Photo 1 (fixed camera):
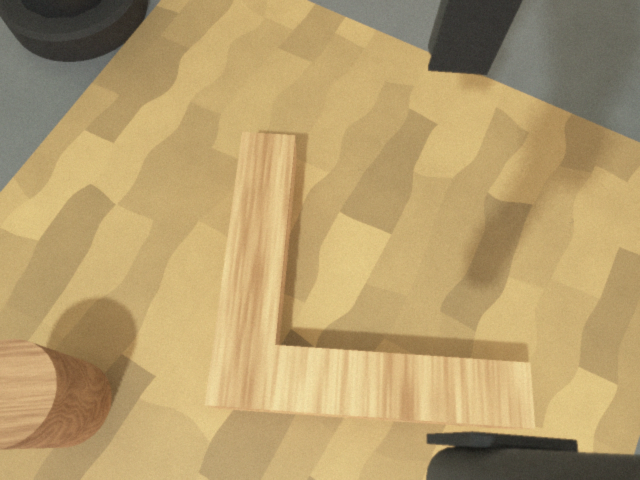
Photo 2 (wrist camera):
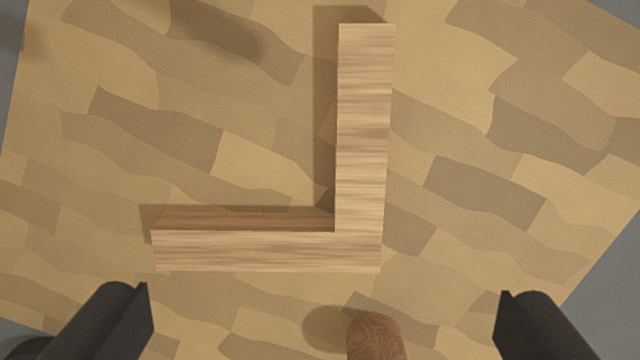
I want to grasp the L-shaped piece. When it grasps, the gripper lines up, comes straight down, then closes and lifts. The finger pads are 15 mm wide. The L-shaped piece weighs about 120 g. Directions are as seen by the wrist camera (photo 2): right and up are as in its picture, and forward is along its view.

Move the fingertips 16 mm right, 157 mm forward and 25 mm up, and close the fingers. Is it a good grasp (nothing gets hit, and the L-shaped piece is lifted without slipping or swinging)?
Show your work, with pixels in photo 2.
Open fingertips: [278, 191] and [415, 194]
Their height above the table: 7 mm
Way in: clear.
The fingers overlap it by 20 mm from their tips.
Width at the pads: 28 mm
Once gripped, the pads press on it head-on.
Weight: about 120 g
Center of mass: [308, 194], 31 mm horizontally from the middle of where it's gripped
The pads can hold that.
Answer: Yes

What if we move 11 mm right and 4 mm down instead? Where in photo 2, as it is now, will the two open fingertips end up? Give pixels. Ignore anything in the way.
[194, 323] and [539, 331]

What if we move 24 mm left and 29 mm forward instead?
[114, 278] and [382, 284]

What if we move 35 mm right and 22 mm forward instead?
[294, 284] and [580, 290]
